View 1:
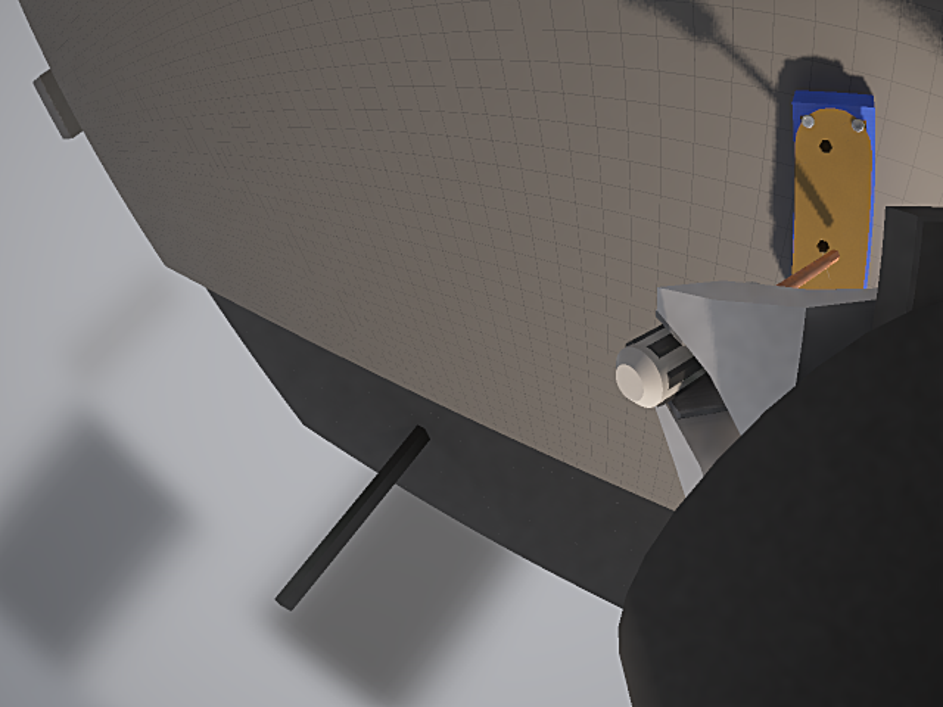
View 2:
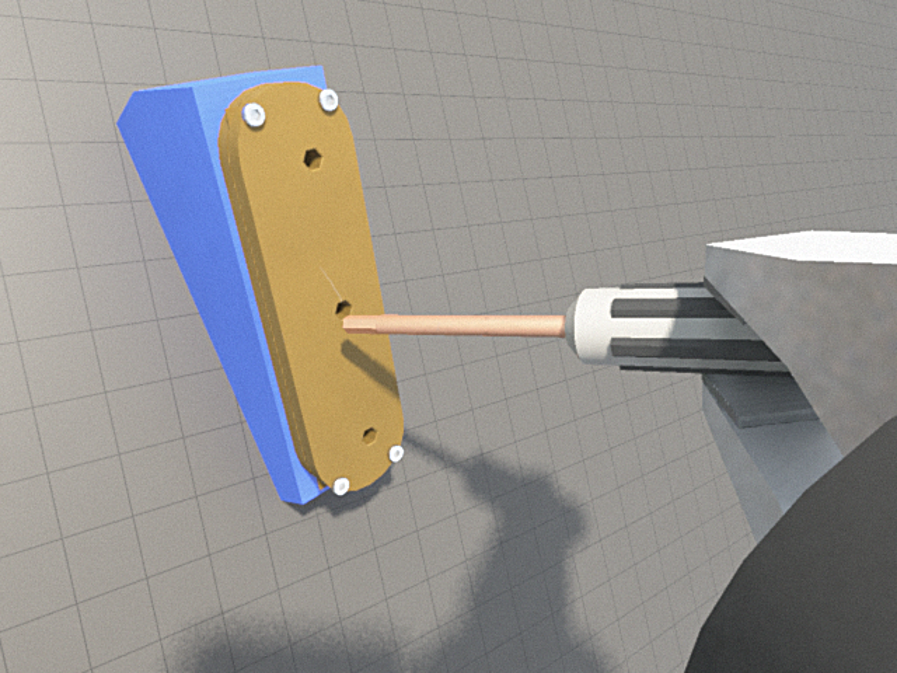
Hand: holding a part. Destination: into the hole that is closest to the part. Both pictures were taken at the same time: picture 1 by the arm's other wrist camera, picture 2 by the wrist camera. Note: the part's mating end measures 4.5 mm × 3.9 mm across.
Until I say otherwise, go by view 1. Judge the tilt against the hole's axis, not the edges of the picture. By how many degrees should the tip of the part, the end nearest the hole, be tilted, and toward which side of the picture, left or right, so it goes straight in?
18° to the left

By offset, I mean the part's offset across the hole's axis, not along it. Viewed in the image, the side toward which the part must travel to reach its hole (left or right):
Left

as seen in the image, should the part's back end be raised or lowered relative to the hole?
it should be raised.

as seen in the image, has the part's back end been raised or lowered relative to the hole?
it's been lowered.

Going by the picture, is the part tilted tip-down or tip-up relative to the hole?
tip-up
